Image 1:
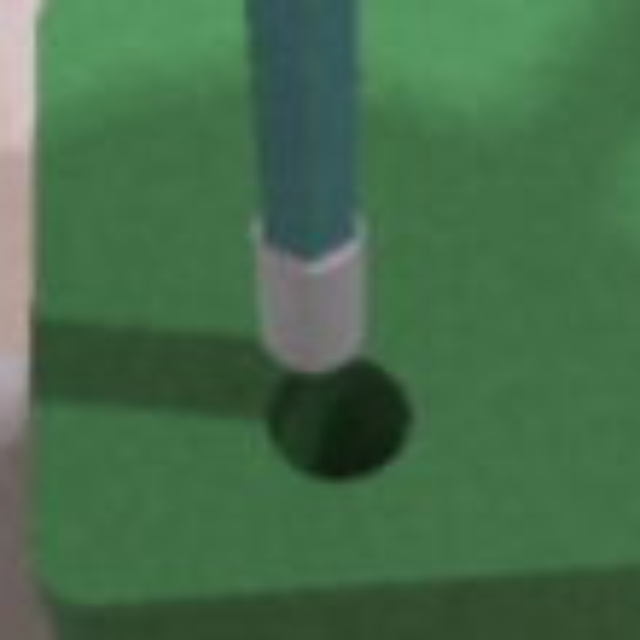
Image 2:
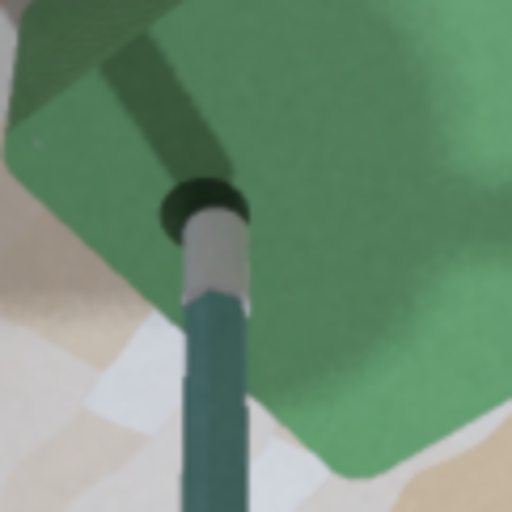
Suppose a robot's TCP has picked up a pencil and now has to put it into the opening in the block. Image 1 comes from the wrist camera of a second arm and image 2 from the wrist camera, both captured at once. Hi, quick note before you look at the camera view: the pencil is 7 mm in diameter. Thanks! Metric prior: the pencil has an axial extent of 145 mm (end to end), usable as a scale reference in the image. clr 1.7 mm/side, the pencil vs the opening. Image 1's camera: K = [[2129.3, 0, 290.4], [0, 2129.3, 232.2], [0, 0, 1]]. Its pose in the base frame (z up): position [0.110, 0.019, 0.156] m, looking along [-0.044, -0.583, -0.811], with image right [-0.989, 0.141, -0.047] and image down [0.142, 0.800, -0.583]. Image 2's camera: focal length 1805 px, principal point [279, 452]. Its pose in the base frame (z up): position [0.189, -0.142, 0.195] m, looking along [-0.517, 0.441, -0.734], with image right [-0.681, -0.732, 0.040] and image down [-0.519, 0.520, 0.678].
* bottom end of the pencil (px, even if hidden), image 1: [312, 335]
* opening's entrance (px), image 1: [338, 417]
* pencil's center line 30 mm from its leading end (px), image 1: [302, 68]
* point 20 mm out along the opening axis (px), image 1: [329, 256]
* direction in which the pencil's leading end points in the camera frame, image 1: [0.03, 0.56, 0.83]
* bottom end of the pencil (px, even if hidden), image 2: [216, 229]
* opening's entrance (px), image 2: [204, 215]
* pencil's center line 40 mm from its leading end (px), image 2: [215, 488]
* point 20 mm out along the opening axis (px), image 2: [206, 324]
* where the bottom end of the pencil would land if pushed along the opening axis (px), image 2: [215, 194]
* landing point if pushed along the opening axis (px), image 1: [316, 385]

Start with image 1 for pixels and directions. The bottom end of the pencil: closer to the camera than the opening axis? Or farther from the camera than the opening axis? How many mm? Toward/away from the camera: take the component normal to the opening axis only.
farther, 3 mm

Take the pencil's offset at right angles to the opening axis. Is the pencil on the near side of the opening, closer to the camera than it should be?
No

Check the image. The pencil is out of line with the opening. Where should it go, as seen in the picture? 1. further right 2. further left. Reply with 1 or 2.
1

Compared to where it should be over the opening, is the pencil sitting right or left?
left

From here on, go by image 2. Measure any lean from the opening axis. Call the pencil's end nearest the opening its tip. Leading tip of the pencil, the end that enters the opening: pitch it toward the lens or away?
Away

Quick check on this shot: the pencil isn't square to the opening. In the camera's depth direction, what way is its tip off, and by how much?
Toward the camera, 2.0°

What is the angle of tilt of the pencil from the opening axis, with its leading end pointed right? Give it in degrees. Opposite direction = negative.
0.9
